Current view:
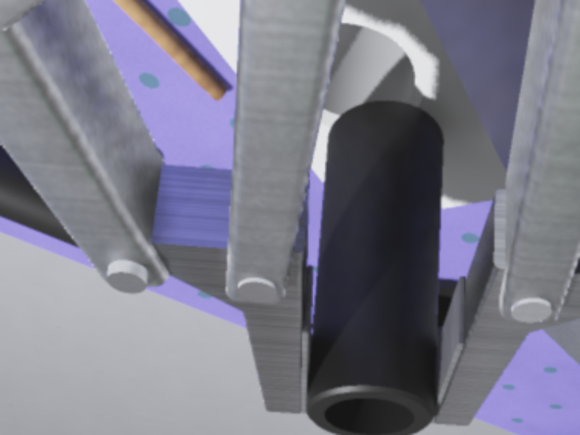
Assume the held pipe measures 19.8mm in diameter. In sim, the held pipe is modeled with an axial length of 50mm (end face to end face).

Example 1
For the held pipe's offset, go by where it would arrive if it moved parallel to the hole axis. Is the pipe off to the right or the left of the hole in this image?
The right

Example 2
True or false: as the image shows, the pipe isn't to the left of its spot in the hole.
True

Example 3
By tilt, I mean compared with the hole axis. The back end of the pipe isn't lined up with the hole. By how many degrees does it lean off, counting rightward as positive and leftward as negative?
+6.6°

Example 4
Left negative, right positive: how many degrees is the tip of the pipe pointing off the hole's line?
-6.6°

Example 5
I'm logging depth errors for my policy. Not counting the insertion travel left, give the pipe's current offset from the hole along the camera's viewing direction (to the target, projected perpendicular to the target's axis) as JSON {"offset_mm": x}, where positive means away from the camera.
{"offset_mm": 7.7}

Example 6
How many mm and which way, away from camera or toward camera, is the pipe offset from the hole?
7.7 mm away from the camera.

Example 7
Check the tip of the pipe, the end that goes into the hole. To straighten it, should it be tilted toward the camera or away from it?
Toward the camera

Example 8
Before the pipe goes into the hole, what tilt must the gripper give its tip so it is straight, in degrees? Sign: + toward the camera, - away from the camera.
+3.9°
